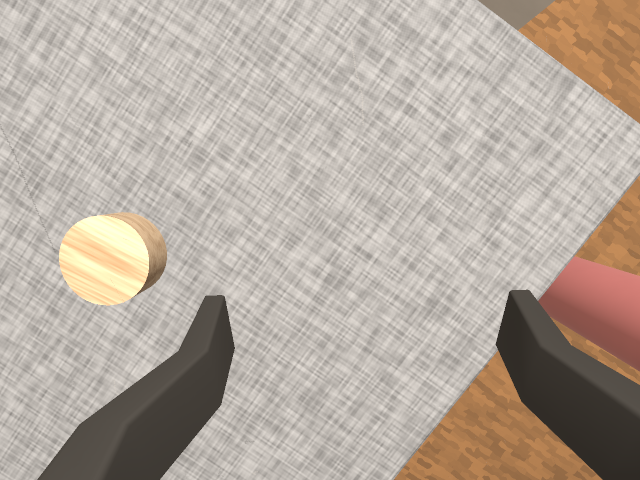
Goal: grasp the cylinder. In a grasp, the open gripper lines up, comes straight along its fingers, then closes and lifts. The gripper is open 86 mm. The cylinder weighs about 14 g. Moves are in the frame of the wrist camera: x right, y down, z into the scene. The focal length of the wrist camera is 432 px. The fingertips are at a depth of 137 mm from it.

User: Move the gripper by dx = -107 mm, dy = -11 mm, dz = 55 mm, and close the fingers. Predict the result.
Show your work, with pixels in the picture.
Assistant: Open fingertips: (14, 275) and (205, 271)
Their height above the table: 13 mm
Way in: clear.
The fingers overlap it by 12 mm from their tips.
Width at the pads: 38 mm
Once gripped, the pads press on it head-on.
Weight: about 14 g
Center of mass: (115, 256)
The pads can hold that.
Answer: It's held firmly, and lifts cleanly.

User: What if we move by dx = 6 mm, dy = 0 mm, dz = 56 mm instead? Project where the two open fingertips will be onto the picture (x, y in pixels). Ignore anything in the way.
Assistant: (268, 299) and (462, 296)

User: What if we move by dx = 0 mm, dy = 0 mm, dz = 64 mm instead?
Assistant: (258, 297) and (443, 293)

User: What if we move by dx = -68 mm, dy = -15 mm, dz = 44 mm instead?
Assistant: (91, 268) and (295, 264)
